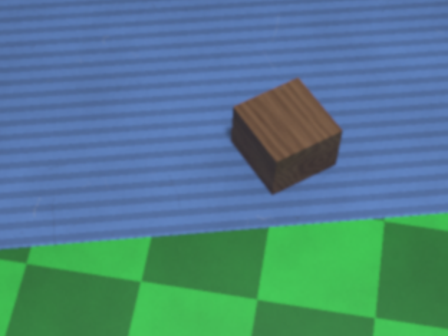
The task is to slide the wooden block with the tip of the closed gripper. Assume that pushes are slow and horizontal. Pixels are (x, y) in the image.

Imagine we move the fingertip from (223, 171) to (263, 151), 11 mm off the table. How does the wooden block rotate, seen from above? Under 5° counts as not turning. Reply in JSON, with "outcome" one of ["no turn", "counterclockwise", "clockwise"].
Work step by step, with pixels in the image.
In the image, it goes mostly right.
The center of mass is at (285, 136). Projected to the push's height, it's at (284, 140).
The push's line passes through the center of mass.
Pushing right, through the center of mass, slides it with almost no turn.
Answer: {"outcome": "no turn"}
